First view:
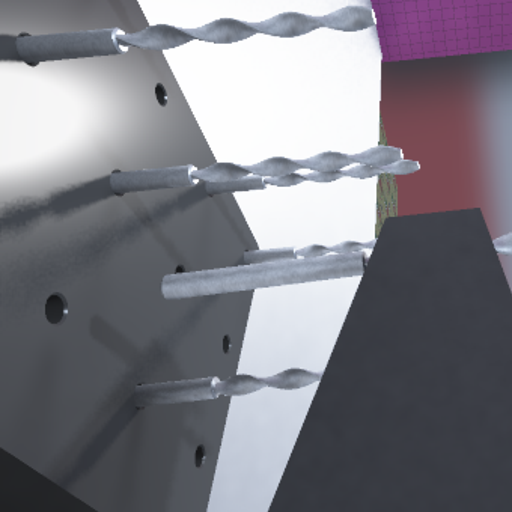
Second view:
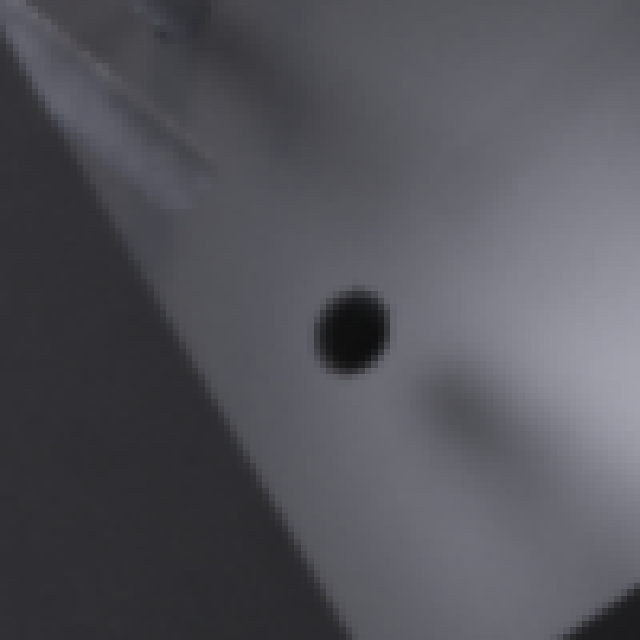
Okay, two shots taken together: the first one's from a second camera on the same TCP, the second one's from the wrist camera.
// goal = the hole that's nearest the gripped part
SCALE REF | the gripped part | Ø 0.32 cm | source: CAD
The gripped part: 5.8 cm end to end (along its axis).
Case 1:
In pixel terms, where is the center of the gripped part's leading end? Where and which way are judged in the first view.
(165, 287)

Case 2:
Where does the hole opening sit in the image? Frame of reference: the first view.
(56, 309)

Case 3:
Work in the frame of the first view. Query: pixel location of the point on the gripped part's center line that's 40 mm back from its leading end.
(470, 249)

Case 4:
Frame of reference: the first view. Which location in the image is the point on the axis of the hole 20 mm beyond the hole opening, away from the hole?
(216, 291)

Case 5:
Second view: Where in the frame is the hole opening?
(351, 332)

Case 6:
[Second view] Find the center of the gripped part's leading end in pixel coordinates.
(188, 181)

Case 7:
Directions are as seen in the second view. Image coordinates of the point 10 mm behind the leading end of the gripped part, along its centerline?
(55, 76)

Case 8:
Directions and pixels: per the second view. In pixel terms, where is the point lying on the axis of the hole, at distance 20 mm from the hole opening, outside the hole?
(103, 147)

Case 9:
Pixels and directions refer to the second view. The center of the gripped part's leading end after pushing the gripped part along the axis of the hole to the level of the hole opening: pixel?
(341, 297)

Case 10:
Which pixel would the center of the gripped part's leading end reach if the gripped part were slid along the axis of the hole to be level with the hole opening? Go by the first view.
(64, 298)

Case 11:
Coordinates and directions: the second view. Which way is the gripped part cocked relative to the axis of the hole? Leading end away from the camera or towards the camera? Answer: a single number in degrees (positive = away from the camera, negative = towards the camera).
-1

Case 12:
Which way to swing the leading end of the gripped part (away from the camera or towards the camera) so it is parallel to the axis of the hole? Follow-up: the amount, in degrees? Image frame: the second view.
away, 1°

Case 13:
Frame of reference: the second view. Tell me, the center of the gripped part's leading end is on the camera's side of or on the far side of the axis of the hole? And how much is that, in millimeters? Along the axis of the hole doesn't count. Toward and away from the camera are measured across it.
far side, 1.6 mm

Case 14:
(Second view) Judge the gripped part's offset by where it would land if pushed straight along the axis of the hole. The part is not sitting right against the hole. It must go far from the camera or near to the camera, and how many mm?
Near to the camera, by 1.6 mm.

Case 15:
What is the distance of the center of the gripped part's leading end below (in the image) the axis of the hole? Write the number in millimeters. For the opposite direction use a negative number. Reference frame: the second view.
-1.0

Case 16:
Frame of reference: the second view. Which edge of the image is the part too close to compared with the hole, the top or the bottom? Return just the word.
top

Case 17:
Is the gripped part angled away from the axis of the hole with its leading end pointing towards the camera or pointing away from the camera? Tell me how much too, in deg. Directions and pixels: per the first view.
towards, 1°

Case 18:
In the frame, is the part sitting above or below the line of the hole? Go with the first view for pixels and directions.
Above

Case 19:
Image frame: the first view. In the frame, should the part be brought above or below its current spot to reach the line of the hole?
Below
